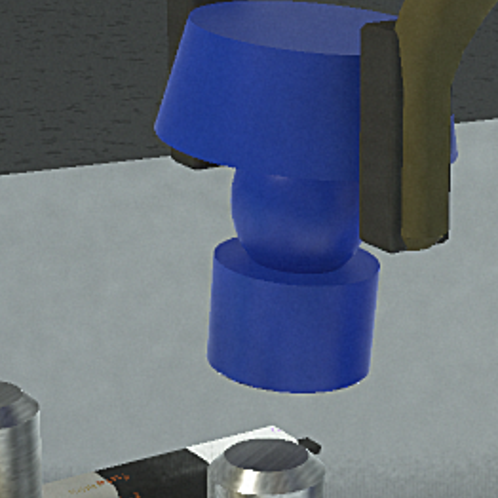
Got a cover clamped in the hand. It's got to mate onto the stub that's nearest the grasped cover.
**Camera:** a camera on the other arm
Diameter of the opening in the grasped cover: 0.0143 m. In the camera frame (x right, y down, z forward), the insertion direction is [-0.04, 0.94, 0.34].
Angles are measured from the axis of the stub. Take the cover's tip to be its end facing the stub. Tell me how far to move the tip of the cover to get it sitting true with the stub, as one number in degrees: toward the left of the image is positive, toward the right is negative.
-4°

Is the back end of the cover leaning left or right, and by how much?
Right, 4°

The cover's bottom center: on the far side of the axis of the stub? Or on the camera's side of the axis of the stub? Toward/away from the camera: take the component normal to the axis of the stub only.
far side

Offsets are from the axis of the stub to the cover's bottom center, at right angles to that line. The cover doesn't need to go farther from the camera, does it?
No, it doesn't.
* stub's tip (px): (266, 454)
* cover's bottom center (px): (288, 362)
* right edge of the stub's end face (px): (309, 454)
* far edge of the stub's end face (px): (267, 437)
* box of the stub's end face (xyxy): [224, 437, 308, 471]
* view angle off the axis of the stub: 66°
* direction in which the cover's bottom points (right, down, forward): [-0.10, 0.93, 0.34]
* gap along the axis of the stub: 7.6 mm
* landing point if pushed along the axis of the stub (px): (287, 420)
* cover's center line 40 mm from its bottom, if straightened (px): (292, 39)
